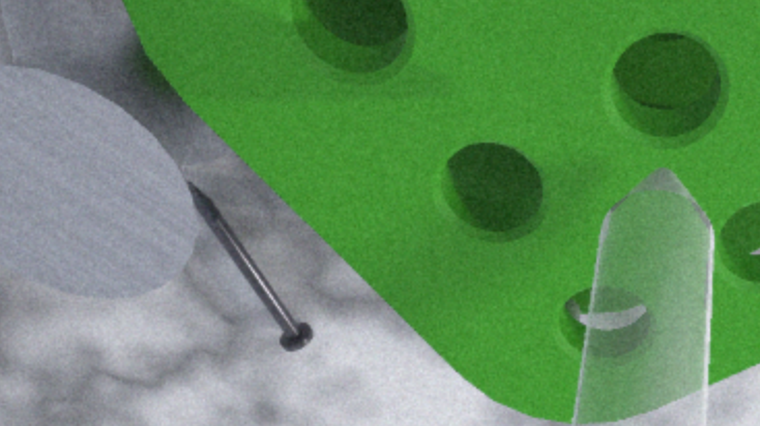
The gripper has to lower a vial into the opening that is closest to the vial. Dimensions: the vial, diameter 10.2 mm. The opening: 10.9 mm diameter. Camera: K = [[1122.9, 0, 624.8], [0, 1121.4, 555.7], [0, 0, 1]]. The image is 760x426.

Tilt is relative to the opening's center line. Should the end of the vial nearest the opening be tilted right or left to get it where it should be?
left
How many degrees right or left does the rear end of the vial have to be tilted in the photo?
3° right.
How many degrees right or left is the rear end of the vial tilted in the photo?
3° left.
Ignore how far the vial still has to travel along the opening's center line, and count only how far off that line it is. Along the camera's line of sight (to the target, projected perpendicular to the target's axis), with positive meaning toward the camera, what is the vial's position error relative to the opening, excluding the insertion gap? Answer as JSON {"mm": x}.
{"mm": -3.1}
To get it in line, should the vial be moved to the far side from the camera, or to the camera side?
To the camera side, 3.1 mm.
